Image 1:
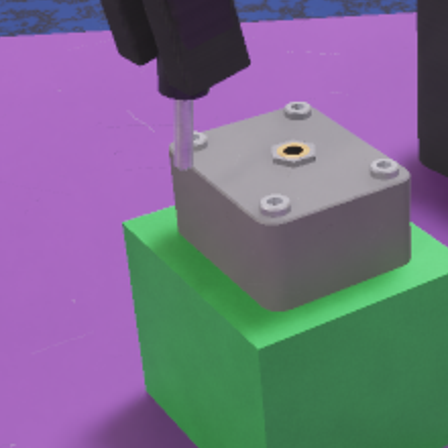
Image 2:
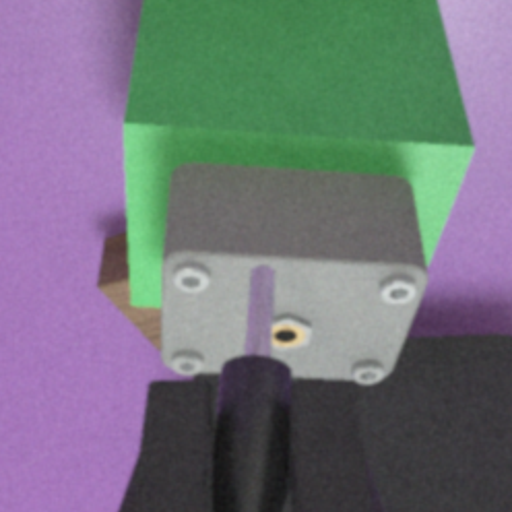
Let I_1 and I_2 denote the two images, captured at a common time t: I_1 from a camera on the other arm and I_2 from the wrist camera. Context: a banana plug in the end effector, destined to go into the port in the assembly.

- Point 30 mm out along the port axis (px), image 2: [289, 482]
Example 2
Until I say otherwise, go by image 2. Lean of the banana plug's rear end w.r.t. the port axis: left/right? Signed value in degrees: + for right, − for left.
-3
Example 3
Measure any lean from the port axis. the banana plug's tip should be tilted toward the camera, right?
no
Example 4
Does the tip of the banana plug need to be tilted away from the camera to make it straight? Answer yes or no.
yes
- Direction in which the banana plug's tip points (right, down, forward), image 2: [0.06, -0.80, 0.59]
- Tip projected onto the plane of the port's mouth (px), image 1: [187, 201]
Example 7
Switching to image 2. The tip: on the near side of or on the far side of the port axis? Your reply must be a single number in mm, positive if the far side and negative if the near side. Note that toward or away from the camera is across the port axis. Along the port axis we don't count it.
-31.3
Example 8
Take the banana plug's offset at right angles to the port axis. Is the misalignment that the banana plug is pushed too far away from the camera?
No
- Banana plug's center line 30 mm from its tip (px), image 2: [251, 450]
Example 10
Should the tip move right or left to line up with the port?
Right
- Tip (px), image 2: [263, 269]
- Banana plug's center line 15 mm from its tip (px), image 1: [183, 102]
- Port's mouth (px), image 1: [293, 150]
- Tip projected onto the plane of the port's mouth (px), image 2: [263, 229]
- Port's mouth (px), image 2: [285, 335]
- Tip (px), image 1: [183, 166]
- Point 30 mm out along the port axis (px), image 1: [285, 28]
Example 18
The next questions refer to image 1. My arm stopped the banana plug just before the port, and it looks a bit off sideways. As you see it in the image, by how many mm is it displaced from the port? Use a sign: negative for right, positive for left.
+24.0 mm
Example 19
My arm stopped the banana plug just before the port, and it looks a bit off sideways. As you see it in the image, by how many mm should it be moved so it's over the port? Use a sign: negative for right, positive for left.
-24.0 mm
